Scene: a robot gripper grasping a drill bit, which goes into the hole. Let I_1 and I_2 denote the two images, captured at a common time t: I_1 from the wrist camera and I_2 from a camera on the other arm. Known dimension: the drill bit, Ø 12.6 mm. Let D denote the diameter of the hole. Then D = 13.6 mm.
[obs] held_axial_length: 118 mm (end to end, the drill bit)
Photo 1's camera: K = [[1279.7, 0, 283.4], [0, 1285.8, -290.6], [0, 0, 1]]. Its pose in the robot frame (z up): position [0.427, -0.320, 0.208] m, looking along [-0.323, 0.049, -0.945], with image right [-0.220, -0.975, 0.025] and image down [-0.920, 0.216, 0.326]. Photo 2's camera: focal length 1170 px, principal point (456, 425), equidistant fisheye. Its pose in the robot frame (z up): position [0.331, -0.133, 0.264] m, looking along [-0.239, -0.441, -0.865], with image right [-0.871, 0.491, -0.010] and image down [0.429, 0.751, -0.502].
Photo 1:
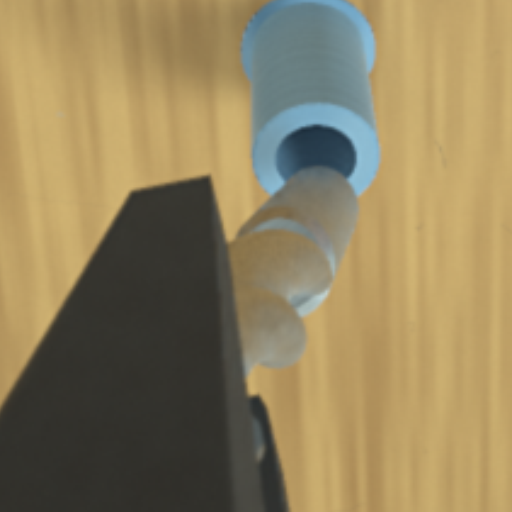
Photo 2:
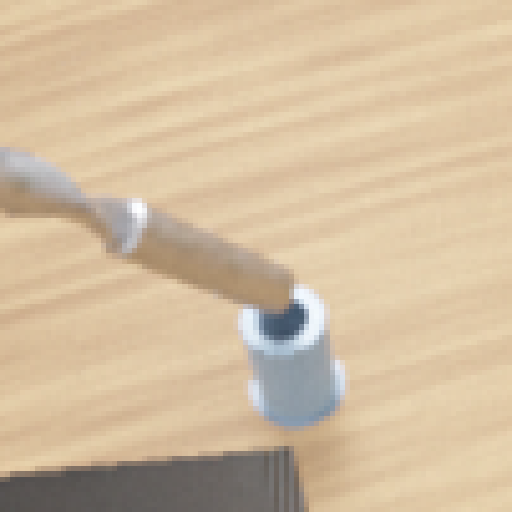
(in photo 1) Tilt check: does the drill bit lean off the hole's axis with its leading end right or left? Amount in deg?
Right, 5°

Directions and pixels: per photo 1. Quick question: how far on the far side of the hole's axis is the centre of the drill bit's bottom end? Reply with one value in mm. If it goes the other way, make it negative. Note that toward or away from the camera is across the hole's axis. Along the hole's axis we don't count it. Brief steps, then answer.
Photo 1: leading end at (319, 207), hole at (316, 159)
Photo 2: leading end at (278, 291), hole at (282, 318)
Let g be the gap along the axis, d the offset away from photo 1's camera, and s the offset to the right in photo 1
s ≈ -0.1 mm
In photo 1 it looks 7.2 mm out along the axis: 0.62 g + 0.78 d = 7.2
In photo 2 it looks 0.4 mm across the axis (right is positive): 1.0 d - 0.1 s = 0.4
Solving: g = 11.1 mm, d = 0.4 mm
Final answer: 0.4

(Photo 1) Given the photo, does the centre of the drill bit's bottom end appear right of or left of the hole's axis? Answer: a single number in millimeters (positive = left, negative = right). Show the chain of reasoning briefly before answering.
Leading end at (319, 207), hole at (316, 159)
Gap along the axis ≈ 11.1 mm
Pushed straight in, it lands at (315, 161)
Its miss has a component of 0.5 px left
Scale that way ≈ 6.03 px/mm
Offset = 0.5 / 6.03 = 0.1 mm
Final answer: 0.1

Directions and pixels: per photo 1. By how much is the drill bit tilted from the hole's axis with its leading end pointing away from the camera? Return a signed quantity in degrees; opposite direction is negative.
34

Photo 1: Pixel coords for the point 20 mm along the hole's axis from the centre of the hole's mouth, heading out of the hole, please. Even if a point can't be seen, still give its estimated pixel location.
(322, 246)

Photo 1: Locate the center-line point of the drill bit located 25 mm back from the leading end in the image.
(304, 230)

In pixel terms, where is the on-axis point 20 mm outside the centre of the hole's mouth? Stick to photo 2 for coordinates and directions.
(271, 269)

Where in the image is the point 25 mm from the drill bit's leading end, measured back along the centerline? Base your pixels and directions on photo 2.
(208, 262)

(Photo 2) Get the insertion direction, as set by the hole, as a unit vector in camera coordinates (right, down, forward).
[0.01, 0.50, 0.87]

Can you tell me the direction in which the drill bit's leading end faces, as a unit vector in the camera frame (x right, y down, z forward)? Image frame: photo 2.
[0.50, 0.17, 0.85]

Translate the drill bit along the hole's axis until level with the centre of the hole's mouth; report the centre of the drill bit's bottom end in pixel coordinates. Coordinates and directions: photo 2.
(284, 318)
